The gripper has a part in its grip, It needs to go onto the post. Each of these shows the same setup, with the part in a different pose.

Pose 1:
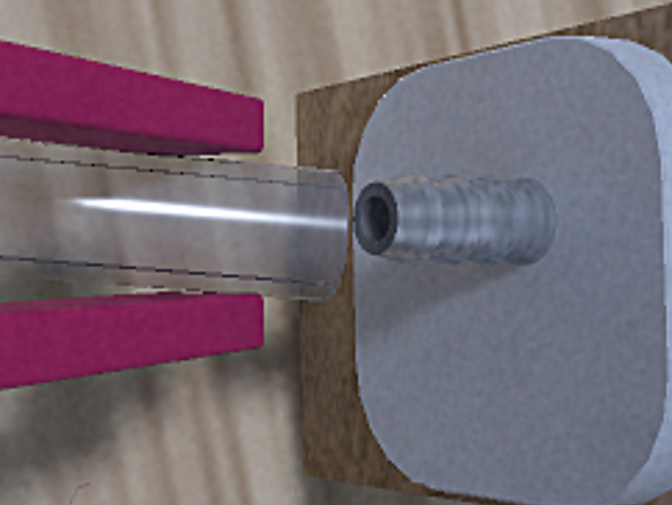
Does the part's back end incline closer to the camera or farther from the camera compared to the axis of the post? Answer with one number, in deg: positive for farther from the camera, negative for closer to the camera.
20
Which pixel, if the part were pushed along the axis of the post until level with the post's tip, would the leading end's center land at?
(362, 236)
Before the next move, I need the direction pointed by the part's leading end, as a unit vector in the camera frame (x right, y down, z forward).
[0.98, 0.08, 0.16]

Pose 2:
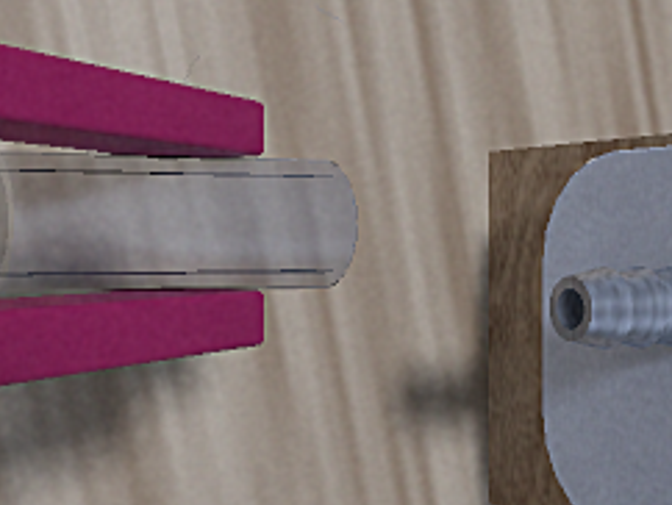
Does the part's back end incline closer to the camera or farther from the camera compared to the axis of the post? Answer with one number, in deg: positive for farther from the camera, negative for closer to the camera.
0
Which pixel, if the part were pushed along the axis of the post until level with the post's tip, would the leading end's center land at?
(580, 225)
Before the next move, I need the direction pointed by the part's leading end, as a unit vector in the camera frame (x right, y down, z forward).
[0.92, 0.00, 0.40]

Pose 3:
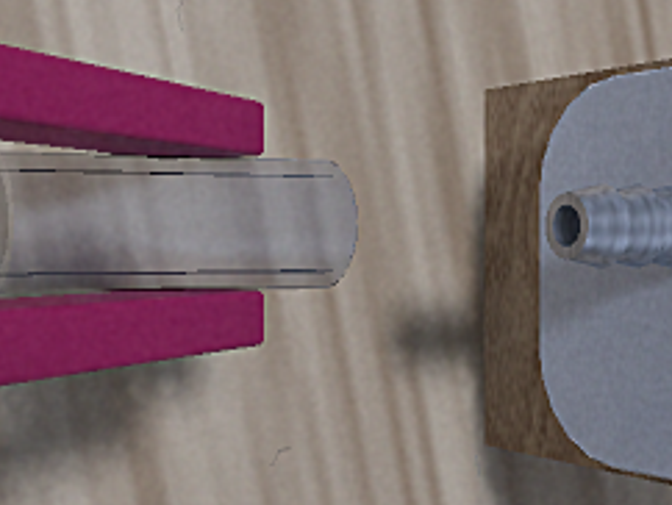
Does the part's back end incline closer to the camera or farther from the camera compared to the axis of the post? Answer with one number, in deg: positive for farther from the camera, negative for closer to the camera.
0
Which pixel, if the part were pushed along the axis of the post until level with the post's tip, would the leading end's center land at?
(566, 225)
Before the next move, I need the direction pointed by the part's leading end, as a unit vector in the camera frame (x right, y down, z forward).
[0.92, 0.00, 0.40]

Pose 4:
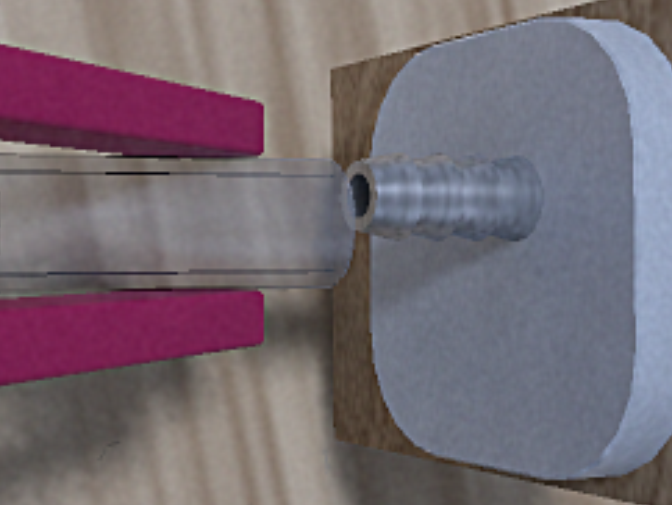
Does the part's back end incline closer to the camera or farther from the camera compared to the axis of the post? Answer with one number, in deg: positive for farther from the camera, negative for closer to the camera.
5
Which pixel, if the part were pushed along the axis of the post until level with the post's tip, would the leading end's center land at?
(371, 223)
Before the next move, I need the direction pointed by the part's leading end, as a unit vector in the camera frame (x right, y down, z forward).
[0.95, 0.00, 0.31]

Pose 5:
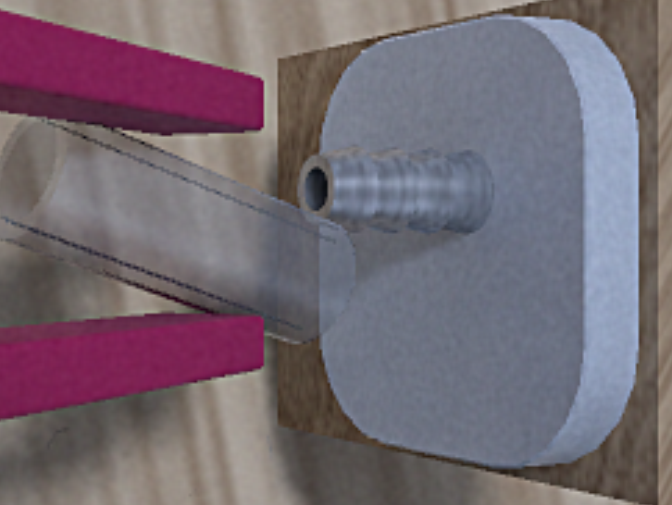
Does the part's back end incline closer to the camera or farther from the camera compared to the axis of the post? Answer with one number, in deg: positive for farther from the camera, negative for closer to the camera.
-7
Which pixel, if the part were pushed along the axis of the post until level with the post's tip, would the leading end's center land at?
(331, 283)
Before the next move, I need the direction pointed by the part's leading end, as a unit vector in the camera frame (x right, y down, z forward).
[0.79, 0.30, 0.54]

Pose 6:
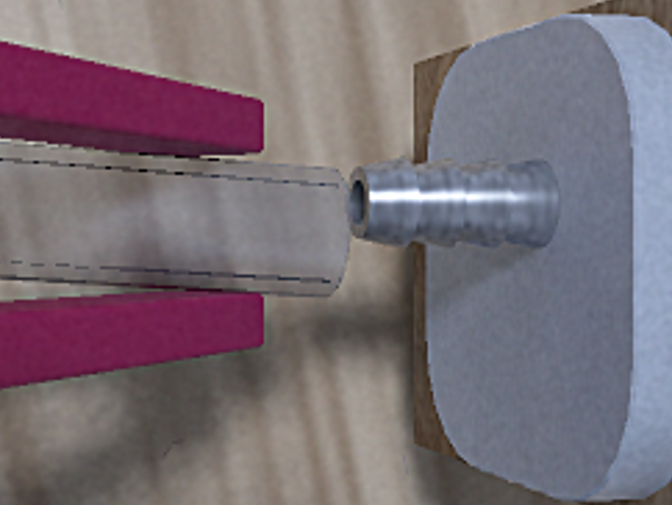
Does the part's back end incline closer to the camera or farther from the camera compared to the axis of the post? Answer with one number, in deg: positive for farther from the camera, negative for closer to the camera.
0
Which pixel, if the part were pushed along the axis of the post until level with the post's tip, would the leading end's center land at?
(362, 233)
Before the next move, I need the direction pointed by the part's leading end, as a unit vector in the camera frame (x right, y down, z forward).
[0.98, 0.06, 0.21]

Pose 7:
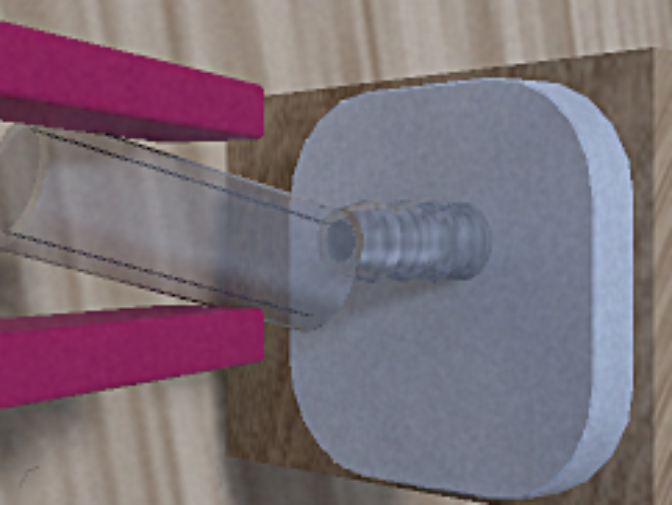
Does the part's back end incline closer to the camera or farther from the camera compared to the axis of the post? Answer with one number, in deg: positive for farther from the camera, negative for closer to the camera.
7
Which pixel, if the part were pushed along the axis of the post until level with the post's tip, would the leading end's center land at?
(386, 268)
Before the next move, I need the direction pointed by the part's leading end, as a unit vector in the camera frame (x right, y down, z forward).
[0.84, 0.24, 0.49]

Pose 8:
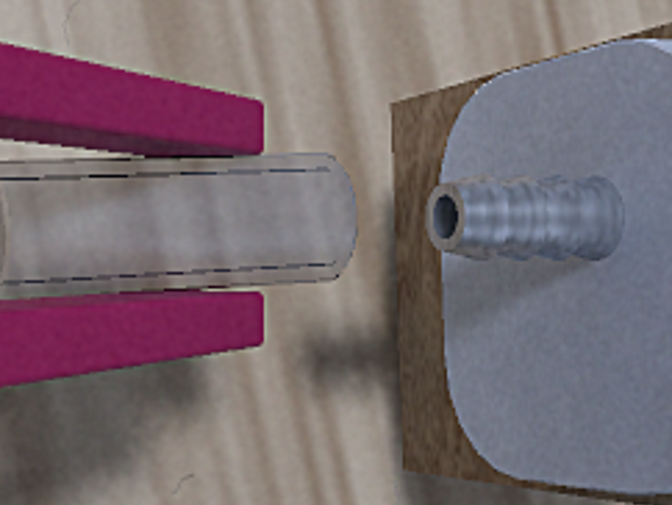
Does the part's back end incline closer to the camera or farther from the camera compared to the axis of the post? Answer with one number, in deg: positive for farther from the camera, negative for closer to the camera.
1
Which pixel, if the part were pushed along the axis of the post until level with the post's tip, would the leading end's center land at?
(446, 217)
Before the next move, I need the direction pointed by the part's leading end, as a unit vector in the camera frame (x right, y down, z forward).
[0.93, -0.05, 0.38]
